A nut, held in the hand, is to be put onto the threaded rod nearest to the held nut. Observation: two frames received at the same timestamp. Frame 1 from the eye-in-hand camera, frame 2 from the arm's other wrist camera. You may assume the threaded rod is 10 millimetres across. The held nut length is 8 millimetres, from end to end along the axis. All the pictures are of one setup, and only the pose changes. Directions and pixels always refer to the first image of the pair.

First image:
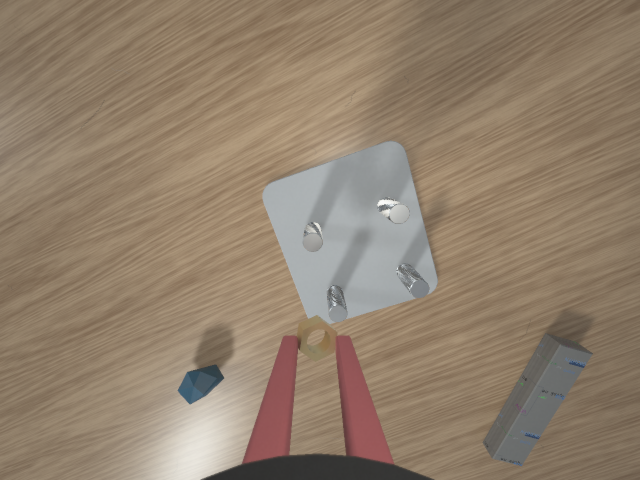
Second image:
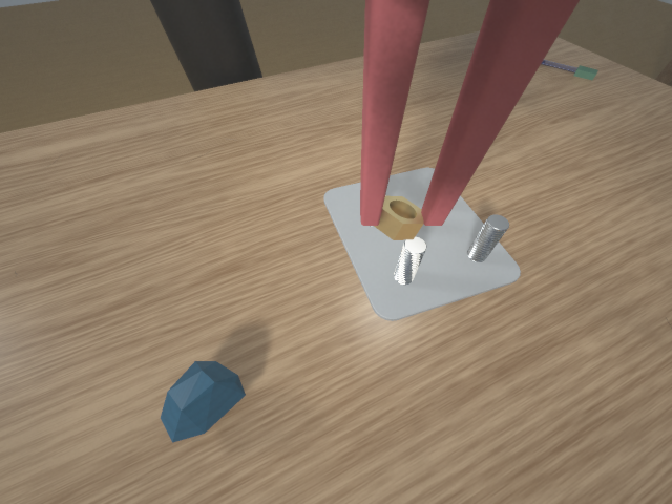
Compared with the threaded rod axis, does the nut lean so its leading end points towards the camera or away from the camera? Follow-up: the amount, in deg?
9 degrees away
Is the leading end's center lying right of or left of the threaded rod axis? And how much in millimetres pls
13 mm left
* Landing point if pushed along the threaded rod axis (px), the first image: [313, 318]

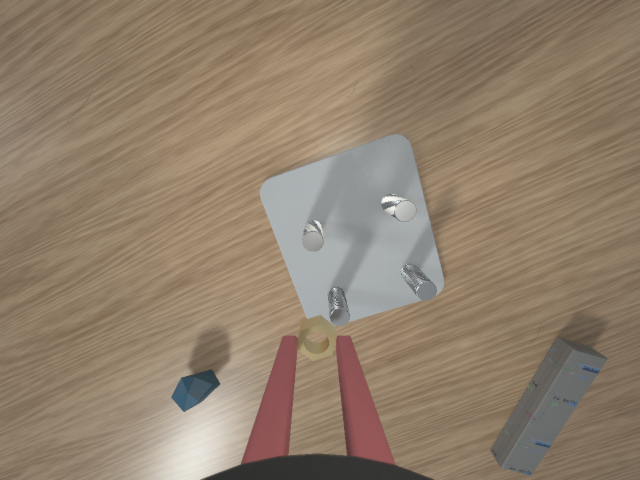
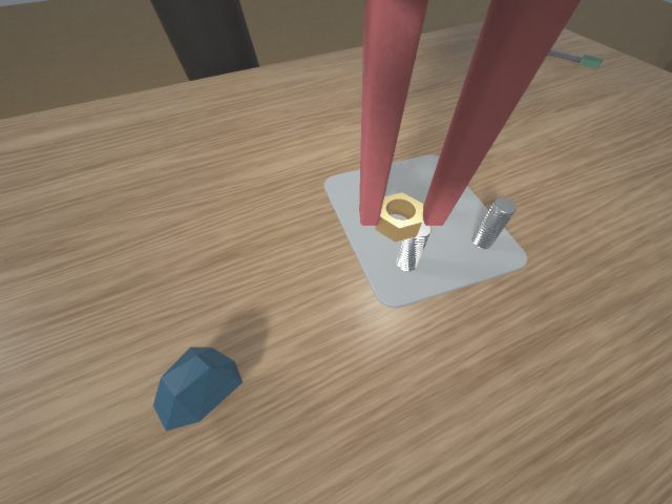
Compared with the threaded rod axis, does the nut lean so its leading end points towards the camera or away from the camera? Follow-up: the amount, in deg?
0 degrees
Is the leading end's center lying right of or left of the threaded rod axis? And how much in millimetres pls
12 mm left
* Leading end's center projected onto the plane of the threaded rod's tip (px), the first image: [316, 324]

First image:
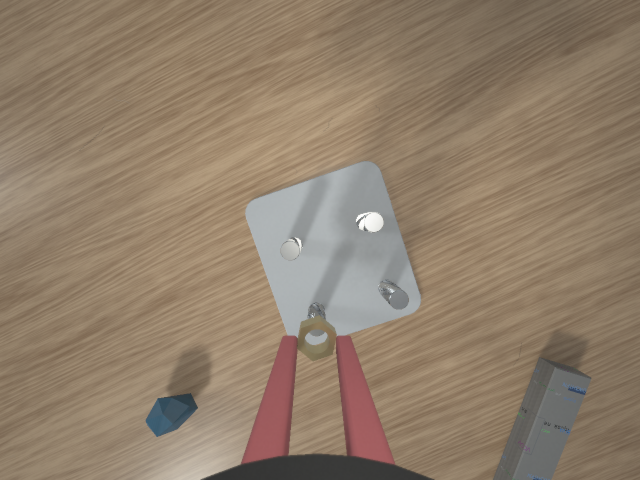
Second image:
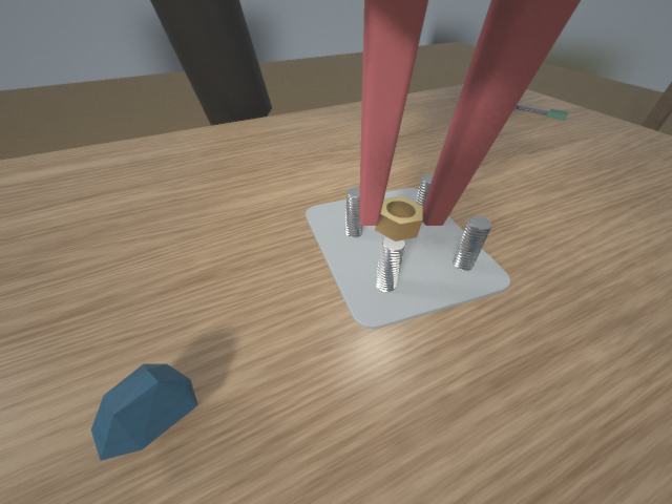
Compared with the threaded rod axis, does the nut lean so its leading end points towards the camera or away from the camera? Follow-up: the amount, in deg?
0 degrees
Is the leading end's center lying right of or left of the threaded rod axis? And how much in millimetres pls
0 mm
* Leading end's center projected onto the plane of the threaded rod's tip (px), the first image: [315, 327]
